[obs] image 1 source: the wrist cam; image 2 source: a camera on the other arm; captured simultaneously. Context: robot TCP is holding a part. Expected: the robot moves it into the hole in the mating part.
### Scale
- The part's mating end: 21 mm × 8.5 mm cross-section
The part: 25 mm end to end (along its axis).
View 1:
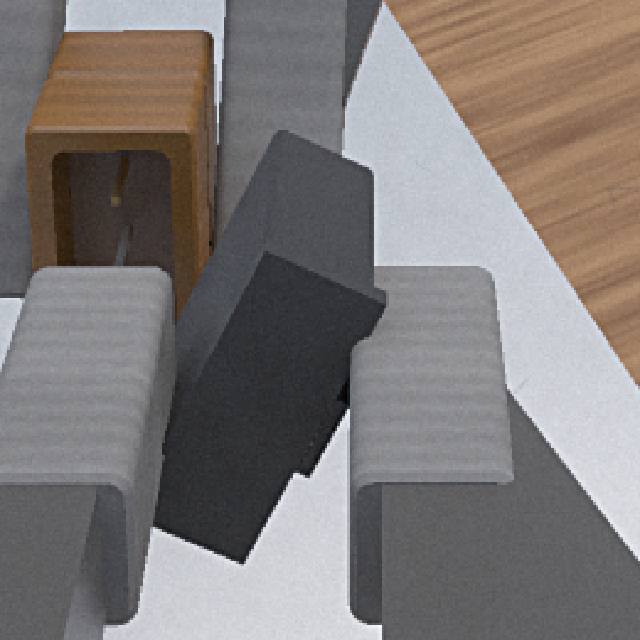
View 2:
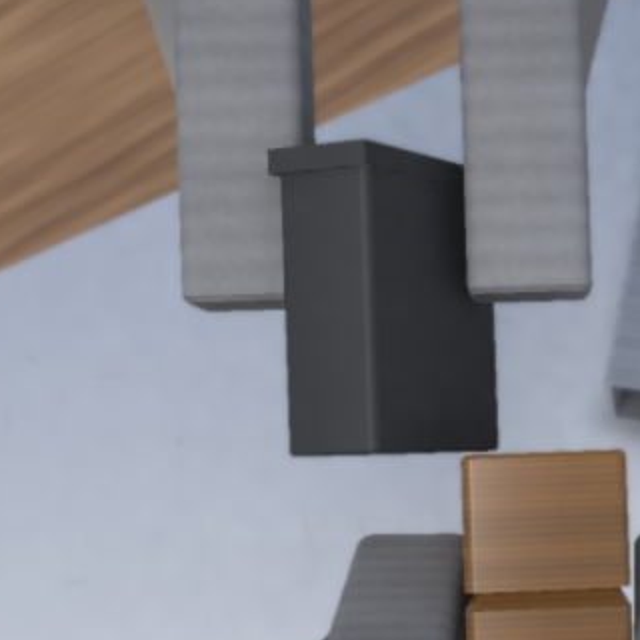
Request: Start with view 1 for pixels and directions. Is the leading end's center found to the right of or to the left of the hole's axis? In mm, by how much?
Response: right, 12 mm
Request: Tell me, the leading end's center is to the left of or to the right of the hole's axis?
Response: right
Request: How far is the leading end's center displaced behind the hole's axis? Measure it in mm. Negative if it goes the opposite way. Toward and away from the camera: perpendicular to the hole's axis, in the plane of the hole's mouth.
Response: -4
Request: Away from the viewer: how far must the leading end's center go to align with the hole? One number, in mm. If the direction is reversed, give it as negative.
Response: 4
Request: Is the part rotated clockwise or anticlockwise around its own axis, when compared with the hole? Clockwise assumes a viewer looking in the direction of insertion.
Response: clockwise
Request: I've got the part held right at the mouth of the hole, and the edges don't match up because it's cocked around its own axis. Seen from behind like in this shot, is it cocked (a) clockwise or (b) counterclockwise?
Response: a
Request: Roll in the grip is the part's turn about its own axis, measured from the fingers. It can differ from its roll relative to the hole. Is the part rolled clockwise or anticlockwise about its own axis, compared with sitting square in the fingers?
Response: clockwise
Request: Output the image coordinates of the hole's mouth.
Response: (116, 279)
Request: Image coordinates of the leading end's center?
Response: (269, 259)
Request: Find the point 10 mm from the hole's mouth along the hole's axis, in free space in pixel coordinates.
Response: (102, 336)
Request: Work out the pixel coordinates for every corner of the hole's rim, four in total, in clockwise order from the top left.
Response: (50, 150), (169, 150), (179, 401), (64, 402)
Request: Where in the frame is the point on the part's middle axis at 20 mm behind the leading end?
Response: (257, 380)
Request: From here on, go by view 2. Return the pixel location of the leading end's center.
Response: (399, 454)
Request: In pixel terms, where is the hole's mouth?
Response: (543, 452)
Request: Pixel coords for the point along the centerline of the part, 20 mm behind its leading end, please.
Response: (391, 217)
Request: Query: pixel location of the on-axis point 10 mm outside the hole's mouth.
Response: (539, 335)
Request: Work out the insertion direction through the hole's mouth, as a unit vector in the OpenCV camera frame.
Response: [0.04, 1.00, -0.03]
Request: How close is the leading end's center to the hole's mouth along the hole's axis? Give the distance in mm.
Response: 0 mm
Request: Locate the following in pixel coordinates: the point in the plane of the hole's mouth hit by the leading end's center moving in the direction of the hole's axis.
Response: (399, 457)
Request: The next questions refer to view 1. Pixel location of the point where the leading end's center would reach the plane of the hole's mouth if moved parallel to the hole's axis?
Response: (269, 258)
